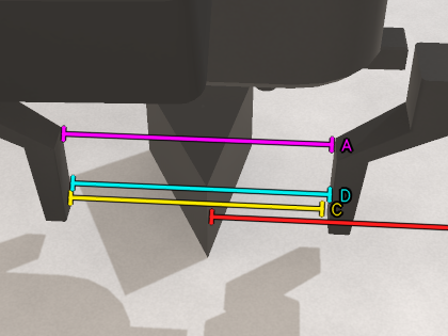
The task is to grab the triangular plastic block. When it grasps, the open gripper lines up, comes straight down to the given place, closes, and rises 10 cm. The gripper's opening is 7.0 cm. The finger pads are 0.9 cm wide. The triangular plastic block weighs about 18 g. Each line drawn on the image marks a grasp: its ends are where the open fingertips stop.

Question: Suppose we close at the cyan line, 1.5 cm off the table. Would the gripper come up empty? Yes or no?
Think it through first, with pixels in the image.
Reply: Open fingertips: (72, 183) and (329, 194)
Way in: clear.
The fingers overlap it by 1.1 cm from their tips.
Width at the pads: 1.0 cm
Once gripped, the pads press on it about 20° from head-on.
Weight: about 18 g
Center of mass: (202, 147), 2.0 cm horizontally from the middle of where it's gripped
The pads can hold that.
Answer: No
